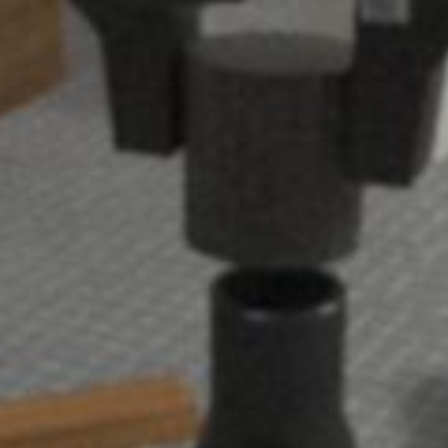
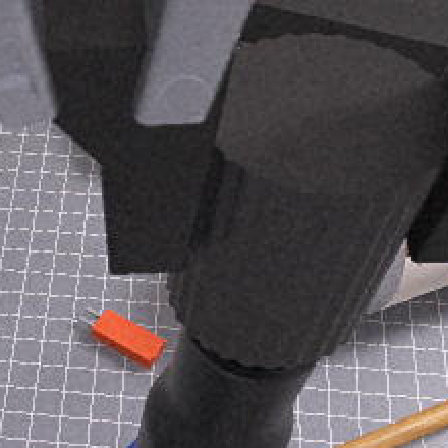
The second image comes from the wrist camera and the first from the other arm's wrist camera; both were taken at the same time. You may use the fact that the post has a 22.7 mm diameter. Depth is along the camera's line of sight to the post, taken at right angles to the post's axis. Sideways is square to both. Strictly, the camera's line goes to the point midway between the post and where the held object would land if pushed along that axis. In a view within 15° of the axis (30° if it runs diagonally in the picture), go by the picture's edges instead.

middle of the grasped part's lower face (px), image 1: (271, 239)
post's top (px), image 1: (278, 286)
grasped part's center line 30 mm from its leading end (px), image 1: (278, 52)
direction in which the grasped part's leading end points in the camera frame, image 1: [-0.03, 0.91, 0.42]
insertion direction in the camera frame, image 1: [-0.01, 0.87, 0.49]
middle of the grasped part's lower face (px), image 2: (263, 290)
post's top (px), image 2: (256, 320)
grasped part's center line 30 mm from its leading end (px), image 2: (324, 110)
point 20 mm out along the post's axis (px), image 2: (291, 234)
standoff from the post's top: 0.0084 m
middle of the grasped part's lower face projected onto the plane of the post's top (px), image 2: (250, 323)
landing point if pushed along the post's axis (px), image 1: (270, 286)
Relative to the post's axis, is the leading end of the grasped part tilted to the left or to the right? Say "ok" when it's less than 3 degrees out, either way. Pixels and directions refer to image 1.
ok
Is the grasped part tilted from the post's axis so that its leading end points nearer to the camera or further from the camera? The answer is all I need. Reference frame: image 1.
nearer
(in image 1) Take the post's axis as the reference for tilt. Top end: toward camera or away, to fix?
toward
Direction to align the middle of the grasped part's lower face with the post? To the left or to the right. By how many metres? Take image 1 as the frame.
right, 0.0012 m
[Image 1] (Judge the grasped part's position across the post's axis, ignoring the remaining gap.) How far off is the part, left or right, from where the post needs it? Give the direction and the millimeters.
1.2 mm left
